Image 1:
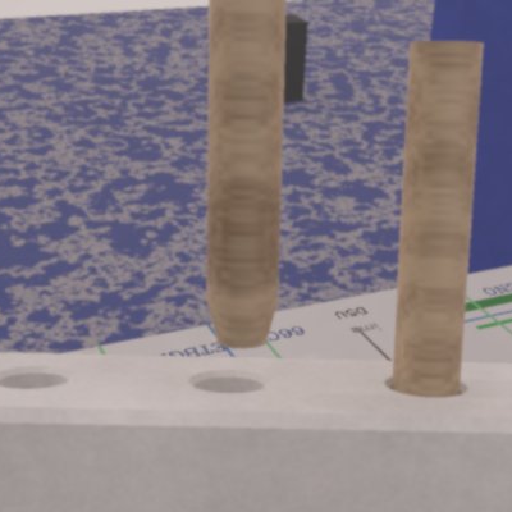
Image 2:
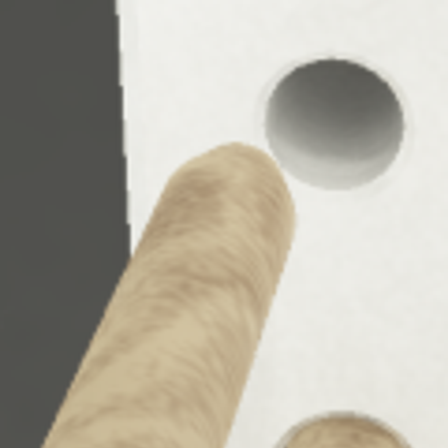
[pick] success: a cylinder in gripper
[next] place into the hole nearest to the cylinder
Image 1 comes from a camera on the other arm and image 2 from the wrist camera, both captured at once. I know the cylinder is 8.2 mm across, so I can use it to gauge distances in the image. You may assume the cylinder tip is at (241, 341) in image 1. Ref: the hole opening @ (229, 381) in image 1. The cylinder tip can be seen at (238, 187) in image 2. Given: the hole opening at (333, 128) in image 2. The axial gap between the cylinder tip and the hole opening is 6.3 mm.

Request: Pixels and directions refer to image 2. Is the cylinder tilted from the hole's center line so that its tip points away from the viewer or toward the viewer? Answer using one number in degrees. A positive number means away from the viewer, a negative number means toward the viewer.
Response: -0.5
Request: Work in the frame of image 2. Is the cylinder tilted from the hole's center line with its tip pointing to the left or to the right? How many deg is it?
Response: Right, 2.2 deg
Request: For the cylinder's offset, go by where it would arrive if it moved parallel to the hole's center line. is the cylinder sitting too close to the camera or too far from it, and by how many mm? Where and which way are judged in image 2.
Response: too far from the camera, 3 mm
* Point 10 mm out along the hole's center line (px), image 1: (230, 300)
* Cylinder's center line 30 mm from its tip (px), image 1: (246, 74)
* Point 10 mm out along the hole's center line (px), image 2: (321, 186)
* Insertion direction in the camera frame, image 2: [0.16, -0.27, 0.95]
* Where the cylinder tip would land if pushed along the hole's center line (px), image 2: (248, 151)
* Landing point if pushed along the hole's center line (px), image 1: (240, 394)
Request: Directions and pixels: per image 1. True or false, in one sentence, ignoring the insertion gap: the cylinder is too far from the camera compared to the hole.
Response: False, it is not too far from the camera.
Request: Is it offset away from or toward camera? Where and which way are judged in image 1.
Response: Toward
